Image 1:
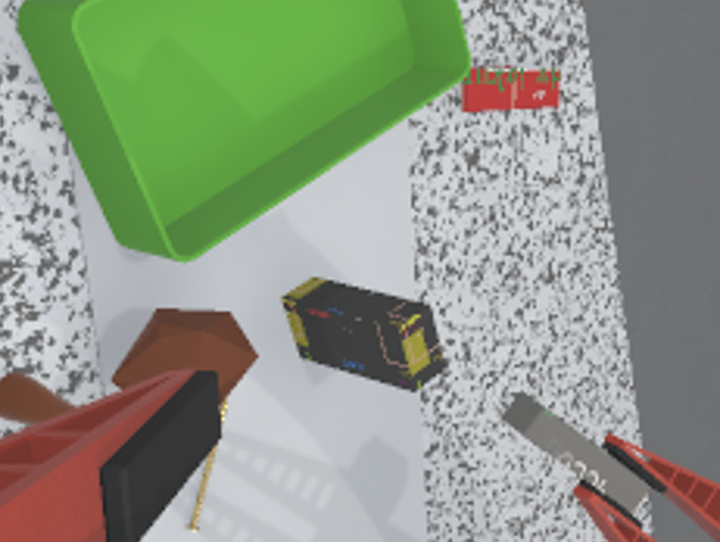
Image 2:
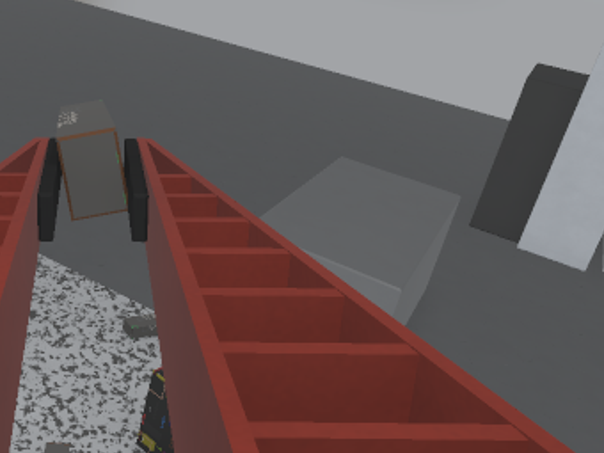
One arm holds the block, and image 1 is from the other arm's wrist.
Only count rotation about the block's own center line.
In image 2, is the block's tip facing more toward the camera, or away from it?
Away
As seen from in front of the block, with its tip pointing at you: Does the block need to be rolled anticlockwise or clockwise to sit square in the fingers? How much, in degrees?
Anticlockwise, 10.7 degrees
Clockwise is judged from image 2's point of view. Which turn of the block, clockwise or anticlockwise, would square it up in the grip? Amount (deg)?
Clockwise, 10.7 degrees
